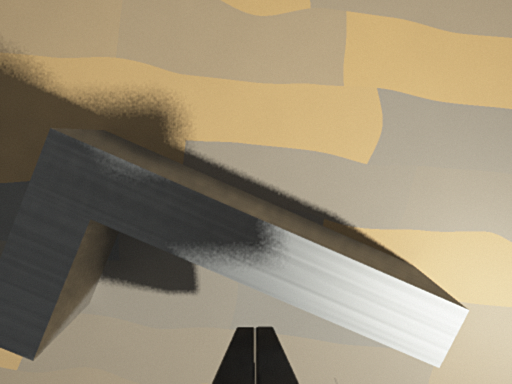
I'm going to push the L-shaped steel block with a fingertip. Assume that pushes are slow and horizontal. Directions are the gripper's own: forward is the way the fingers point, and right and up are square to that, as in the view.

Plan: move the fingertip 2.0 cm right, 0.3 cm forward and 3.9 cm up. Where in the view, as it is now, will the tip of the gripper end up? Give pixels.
[343, 187]

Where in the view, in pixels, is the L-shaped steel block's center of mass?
[202, 240]

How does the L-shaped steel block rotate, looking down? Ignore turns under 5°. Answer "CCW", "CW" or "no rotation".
CCW

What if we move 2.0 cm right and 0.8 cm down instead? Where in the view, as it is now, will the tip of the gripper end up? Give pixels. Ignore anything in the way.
[337, 383]

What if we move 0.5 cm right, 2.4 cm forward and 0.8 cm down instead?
[271, 333]
